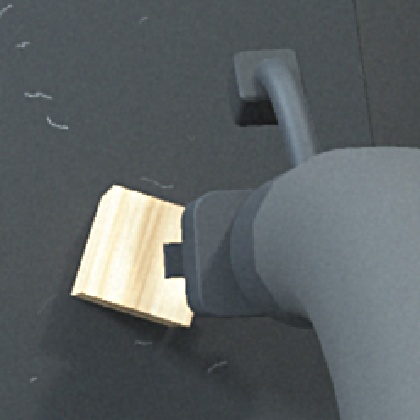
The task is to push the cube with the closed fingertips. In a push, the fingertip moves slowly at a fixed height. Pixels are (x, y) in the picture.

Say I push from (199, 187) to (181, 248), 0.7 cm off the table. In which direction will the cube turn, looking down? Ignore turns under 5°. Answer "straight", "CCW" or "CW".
CW
